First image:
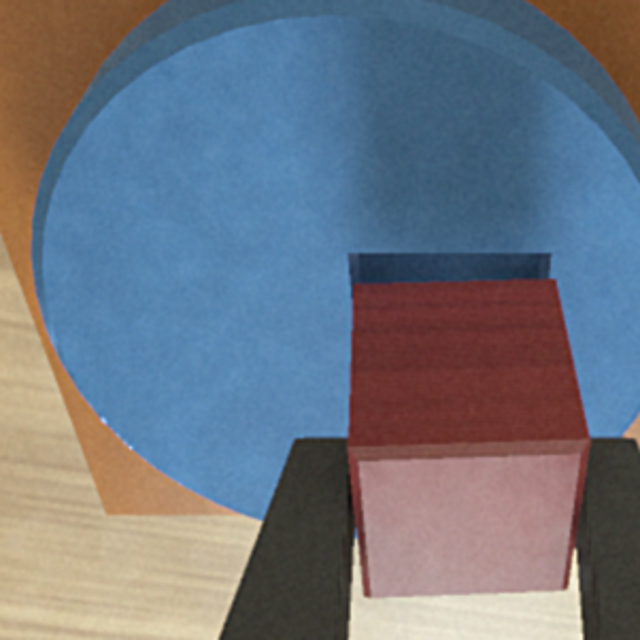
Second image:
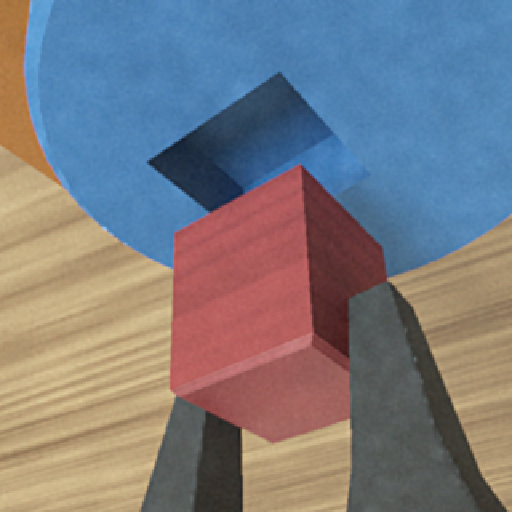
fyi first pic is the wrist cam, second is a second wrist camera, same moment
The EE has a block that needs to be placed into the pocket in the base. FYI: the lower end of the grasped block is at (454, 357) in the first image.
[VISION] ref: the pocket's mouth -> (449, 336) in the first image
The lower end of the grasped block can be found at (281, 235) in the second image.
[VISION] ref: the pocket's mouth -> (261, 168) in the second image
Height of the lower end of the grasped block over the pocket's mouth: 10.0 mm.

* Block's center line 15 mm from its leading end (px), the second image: (285, 319)
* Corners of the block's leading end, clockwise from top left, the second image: (184, 228), (298, 165), (374, 242), (267, 290)
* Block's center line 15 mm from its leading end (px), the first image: (461, 443)
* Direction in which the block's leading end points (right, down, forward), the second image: [-0.04, -0.89, 0.46]
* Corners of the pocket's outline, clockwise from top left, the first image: (347, 253), (551, 253), (537, 408), (360, 408)
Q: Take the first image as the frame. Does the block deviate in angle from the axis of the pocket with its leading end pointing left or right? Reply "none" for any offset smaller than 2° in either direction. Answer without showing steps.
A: Left
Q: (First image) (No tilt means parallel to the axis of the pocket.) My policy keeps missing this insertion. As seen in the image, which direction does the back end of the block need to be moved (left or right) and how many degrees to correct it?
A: Left, 3 degrees
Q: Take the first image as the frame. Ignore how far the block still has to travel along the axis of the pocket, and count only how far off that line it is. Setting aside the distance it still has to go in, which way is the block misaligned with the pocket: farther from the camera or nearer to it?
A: Nearer
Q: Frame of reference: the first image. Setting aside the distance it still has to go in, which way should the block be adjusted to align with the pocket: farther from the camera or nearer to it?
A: Farther
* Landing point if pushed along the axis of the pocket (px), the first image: (453, 308)
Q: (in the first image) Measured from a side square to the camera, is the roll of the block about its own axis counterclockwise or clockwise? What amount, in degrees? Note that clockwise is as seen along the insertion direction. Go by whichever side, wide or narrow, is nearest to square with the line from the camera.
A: 4° clockwise
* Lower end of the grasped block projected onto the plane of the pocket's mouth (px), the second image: (275, 186)
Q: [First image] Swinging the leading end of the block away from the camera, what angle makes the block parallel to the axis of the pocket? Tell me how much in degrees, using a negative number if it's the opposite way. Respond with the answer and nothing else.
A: 1
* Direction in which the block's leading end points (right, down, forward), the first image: [-0.05, -0.73, 0.68]
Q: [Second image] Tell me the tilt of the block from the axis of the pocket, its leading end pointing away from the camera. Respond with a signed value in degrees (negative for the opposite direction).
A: -1
